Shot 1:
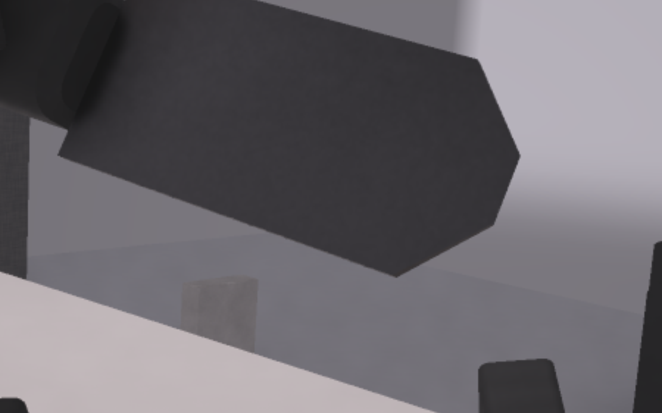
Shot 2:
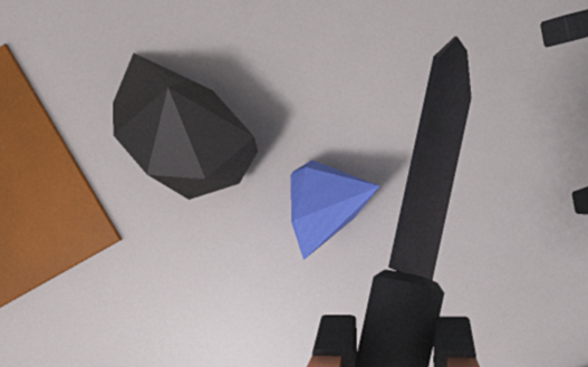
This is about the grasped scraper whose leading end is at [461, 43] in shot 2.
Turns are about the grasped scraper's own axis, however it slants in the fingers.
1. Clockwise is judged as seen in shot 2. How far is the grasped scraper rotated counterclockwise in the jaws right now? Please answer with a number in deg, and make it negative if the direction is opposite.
22
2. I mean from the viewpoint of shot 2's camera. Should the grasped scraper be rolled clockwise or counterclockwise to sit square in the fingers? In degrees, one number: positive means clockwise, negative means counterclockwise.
22
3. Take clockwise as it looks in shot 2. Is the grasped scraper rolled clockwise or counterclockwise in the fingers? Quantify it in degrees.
counterclockwise, 22°
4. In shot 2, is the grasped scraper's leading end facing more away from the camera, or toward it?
away
